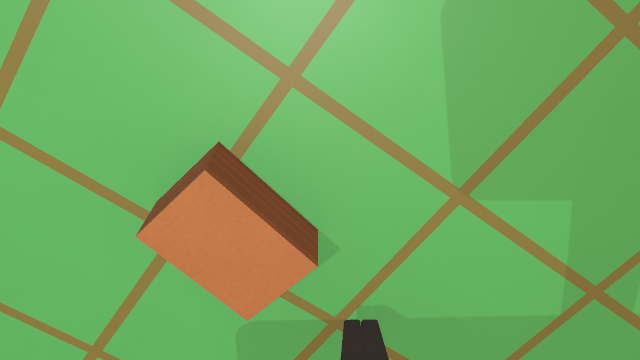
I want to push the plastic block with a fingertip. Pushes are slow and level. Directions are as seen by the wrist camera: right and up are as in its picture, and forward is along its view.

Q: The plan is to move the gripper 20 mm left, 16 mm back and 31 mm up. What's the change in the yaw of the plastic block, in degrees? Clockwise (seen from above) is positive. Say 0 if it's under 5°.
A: -45

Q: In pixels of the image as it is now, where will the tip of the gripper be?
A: (275, 224)

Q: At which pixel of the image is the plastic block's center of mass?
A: (233, 232)

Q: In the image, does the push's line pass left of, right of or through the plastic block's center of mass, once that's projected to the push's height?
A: Right of it
